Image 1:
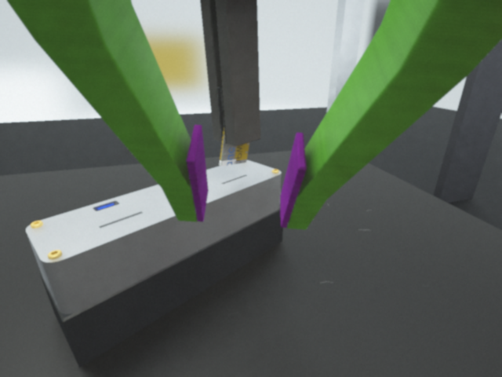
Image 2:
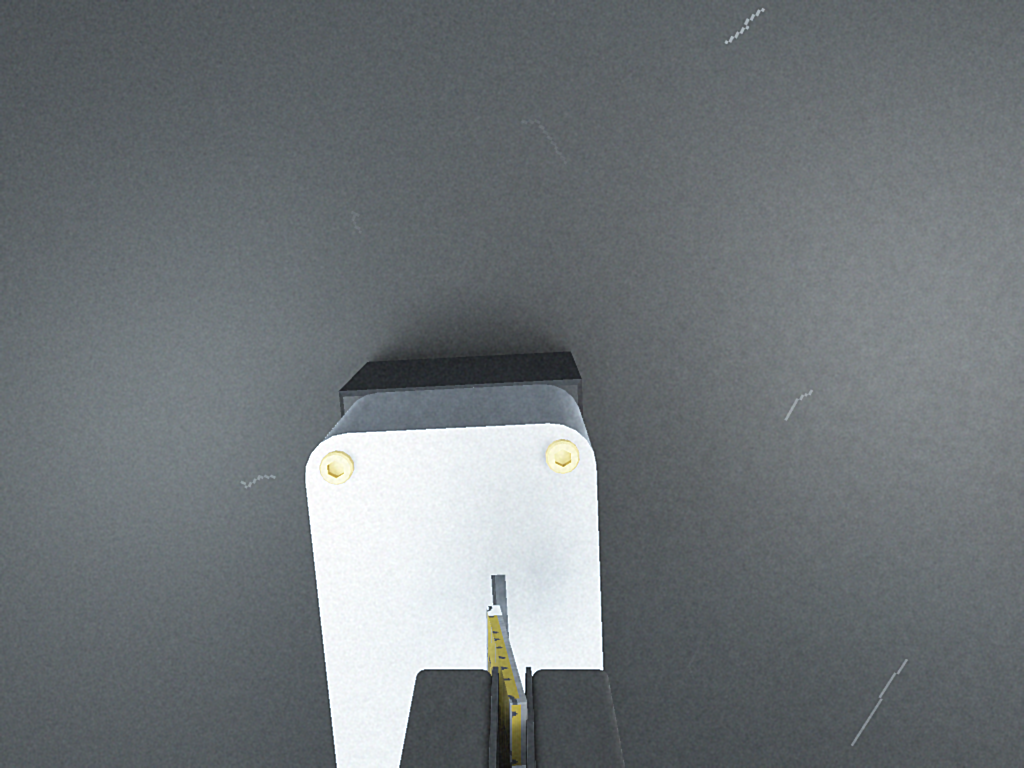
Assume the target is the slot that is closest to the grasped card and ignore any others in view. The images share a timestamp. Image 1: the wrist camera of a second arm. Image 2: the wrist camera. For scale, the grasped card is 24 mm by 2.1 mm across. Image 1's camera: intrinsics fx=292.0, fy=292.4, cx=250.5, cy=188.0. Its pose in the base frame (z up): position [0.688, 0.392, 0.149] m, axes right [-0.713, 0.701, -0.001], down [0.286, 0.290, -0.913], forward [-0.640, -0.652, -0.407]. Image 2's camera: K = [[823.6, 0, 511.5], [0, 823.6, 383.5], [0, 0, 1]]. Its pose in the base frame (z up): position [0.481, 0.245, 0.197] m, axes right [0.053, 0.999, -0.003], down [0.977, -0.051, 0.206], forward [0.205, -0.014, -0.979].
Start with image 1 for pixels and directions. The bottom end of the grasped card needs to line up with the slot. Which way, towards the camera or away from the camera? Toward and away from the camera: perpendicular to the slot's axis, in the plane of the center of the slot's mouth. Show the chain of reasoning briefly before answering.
Image 1: leading end at [233, 164], slot at [234, 179]
Image 2: leading end at [493, 678], slot at [502, 639]
Let g be the gap along the axis, d the offset away from image 1's camera, and s the offset to the right in image 1
s ≈ -0.8 mm
In image 1 it looks 11.2 mm out along the axis: 0.93 g + 0.38 d = 11.2
In image 2 it looks -1.2 mm across the axis (right is positive): -0.81 d + 0.59 s = -1.2
Solving: g = 11.7 mm, d = 0.9 mm
Answer: Towards
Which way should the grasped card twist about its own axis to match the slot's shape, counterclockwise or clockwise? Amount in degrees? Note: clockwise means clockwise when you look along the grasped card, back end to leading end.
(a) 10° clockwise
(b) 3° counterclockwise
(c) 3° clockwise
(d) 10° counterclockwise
b
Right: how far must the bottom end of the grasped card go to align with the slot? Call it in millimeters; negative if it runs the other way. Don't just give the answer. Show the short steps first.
Leading end at [233, 164], slot at [234, 179]
Gap along the axis ≈ 11.8 mm
Pushed straight in, it lands at [233, 178]
Its miss has a component of 1.1 px left
Scale that way ≈ 1.33 px/mm
Offset = 1.1 / 1.33 = 0.8 mm
Answer: 0.8
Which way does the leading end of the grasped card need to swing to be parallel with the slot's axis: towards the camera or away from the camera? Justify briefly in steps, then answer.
If it were straight, the grasped card would be seen about 71° from end-on
It's seen about 69° from end-on
Its back end leans 71 - 69 = 2° towards the camera, so its leading end points away from the camera
Answer: Towards
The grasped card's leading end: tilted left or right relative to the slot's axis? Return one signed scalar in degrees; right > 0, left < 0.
-9
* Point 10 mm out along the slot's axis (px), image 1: [234, 166]
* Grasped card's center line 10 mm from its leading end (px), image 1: [235, 151]
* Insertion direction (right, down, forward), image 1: [0.00, 0.91, 0.41]
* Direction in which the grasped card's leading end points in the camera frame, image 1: [-0.16, 0.89, 0.42]
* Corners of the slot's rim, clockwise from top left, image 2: [490, 575], [505, 574], [512, 702], [498, 703]
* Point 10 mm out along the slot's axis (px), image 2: [501, 671]
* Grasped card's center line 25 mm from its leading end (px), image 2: [512, 765]
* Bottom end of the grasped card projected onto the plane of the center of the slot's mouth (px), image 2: [494, 640]
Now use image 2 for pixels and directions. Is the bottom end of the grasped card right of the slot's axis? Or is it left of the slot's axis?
Left
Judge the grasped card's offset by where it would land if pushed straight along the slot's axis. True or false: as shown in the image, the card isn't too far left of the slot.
False
